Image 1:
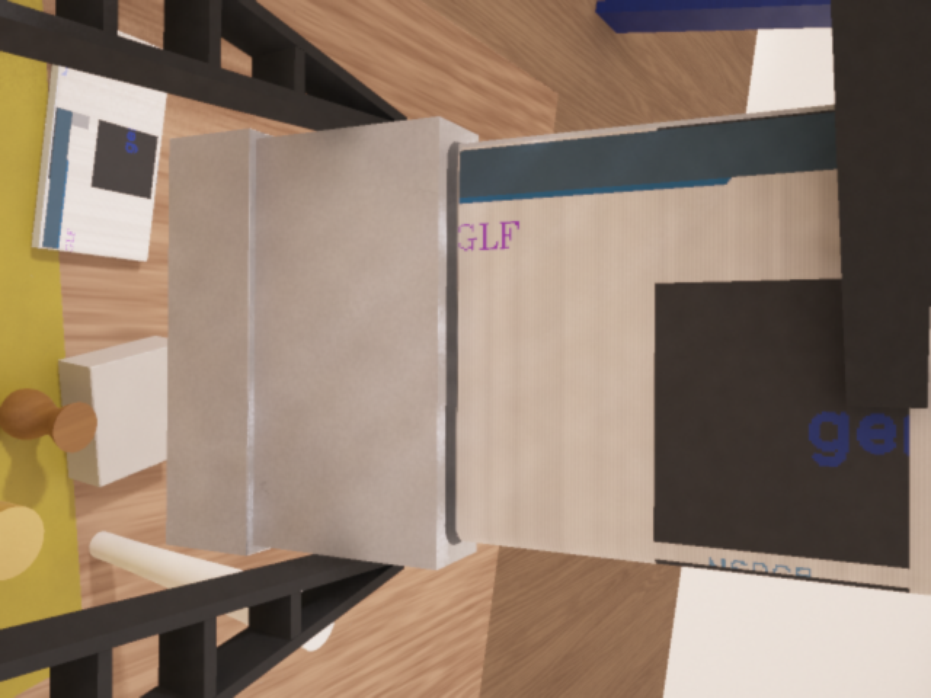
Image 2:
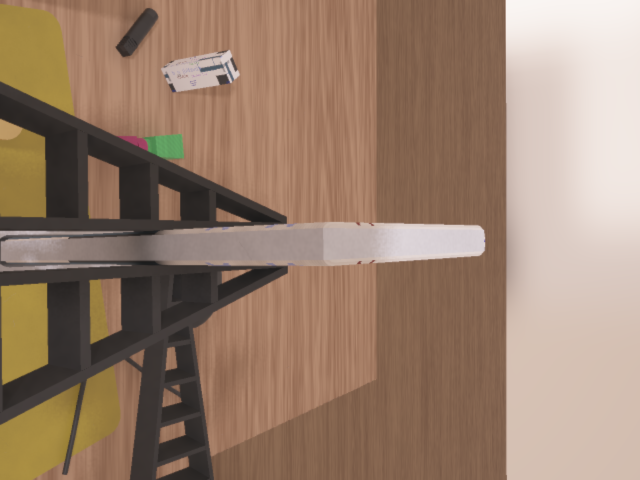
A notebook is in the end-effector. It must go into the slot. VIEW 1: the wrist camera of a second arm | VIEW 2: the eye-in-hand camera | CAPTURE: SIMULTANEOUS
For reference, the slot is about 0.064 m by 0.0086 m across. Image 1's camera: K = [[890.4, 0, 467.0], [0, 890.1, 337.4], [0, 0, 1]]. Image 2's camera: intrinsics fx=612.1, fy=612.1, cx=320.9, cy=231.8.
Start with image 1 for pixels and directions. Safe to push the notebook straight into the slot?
Yes. It's lined up and straight, so guide it straight in.

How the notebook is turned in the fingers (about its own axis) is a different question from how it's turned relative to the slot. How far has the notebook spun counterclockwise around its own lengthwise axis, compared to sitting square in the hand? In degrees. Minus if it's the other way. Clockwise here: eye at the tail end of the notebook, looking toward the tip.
0
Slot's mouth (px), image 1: (458, 343)
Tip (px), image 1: (465, 343)
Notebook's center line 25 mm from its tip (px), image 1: (617, 344)
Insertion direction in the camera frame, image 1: [-0.89, 0.00, 0.45]
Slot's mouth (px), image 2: (105, 248)
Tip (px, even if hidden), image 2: (107, 248)
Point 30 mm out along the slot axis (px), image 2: (168, 247)
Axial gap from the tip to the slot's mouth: 1 mm
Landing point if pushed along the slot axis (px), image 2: (105, 248)
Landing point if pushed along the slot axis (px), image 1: (458, 343)
